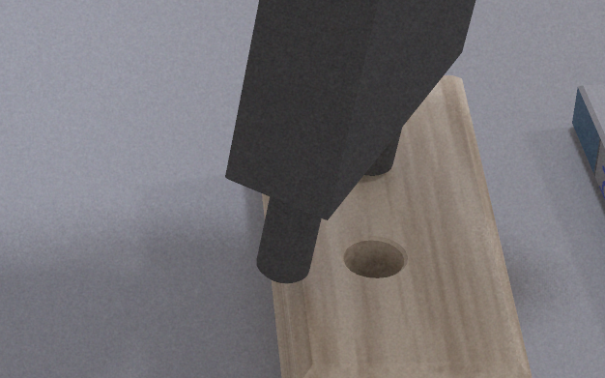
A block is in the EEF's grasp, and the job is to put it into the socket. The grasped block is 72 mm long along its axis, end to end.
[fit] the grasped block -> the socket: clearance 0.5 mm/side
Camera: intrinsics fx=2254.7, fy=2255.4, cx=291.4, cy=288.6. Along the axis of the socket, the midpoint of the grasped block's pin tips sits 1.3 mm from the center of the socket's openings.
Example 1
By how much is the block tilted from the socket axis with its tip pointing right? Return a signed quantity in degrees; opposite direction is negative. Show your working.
Tip at (326, 214)
30 mm back along its center line: (372, 13)
If it were straight, that would be at (340, 11)
The difference has a component of 32.0 px right
At about 8.55 px/mm, that's 32.0 / 8.55 = 3.7 mm
Its tail end leans asin(3.7 / 30) = 7° that way, so its tip points left
=> -7

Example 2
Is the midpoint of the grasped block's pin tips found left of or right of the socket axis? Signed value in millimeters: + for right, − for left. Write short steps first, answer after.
Tip at (326, 214), socket at (363, 190)
Gap along the axis ≈ 1.3 mm
Pushed straight in, it lands at (325, 222)
Its miss has a component of 35.0 px left
Scale that way ≈ 7.88 px/mm
Offset = 35.0 / 7.88 = 4.4 mm
=> -4.4

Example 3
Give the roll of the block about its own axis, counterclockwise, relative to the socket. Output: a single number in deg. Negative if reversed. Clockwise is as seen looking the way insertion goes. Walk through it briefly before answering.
Across its tip, its midline runs from (303, 205) to (348, 224)
Matched to the socket, that would run from (301, 212) to (350, 216)
So it's rolled about 29° clockwise
=> -29

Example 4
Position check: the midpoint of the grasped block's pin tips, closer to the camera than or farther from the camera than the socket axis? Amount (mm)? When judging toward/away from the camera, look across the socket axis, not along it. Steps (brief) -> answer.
Tip at (326, 214), socket at (363, 190)
Gap along the axis ≈ 1.3 mm
Pushed straight in, it lands at (325, 222)
Its miss has a component of 34.6 px closer to the camera
Scale that way ≈ 4.79 px/mm
Offset = 34.6 / 4.79 = 7.2 mm
=> closer, 7.2 mm

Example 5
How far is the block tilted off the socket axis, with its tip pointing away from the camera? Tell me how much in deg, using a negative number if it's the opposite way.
-1

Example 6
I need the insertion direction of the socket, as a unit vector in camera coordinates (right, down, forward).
[-0.05, 0.77, 0.64]

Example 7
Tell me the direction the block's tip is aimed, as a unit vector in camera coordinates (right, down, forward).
[-0.17, 0.76, 0.62]

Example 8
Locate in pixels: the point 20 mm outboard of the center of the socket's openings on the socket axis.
(374, 60)
